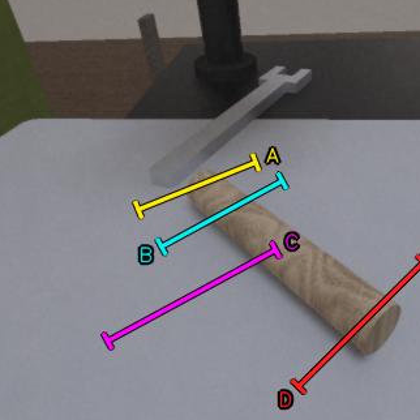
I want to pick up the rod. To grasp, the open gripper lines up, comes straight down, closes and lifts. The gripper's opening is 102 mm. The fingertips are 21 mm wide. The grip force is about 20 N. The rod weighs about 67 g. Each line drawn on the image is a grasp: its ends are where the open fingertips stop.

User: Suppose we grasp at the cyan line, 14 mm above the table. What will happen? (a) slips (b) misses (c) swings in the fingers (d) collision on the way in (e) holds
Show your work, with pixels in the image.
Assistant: Open fingertips: [161, 246] and [282, 180]
Way in: clear.
The fingers overlap it by 15 mm from their tips.
Width at the pads: 28 mm
Once gripped, the pads press on it head-on.
Weight: about 67 g
Center of mass: [274, 243], 50 mm horizontally from the middle of where it's gripped
The pads can hold that.
Answer: e
